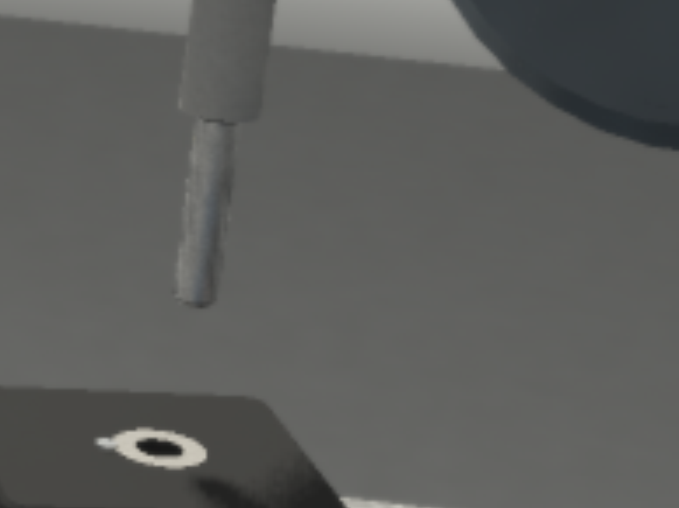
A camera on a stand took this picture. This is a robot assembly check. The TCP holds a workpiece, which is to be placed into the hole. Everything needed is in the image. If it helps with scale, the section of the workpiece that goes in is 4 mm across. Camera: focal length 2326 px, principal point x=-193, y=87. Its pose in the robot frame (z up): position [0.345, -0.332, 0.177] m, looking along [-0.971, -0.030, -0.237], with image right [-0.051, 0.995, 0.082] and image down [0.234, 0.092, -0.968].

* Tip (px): x=194, y=302
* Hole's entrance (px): x=159, y=448
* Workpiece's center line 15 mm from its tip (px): x=215, y=144
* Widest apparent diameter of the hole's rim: 50 px
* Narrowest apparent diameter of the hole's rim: 18 px
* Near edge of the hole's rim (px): x=158, y=457
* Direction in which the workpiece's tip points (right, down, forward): [-0.08, 0.97, 0.24]
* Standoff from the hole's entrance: 14.5 mm
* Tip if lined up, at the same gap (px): x=178, y=300
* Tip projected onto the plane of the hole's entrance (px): x=175, y=450

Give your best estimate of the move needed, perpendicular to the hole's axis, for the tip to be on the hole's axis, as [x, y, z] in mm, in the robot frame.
[-0.1, -1.5, 0.0]

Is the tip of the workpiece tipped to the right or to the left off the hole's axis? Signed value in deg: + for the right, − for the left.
0

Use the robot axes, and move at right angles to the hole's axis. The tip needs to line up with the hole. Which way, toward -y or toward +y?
-y

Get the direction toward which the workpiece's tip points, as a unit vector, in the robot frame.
[0.00, 0.00, -1.00]

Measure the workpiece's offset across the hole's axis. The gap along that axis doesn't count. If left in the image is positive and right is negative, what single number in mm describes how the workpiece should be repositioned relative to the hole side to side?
+1.5 mm

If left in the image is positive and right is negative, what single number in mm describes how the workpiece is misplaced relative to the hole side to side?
-1.5 mm
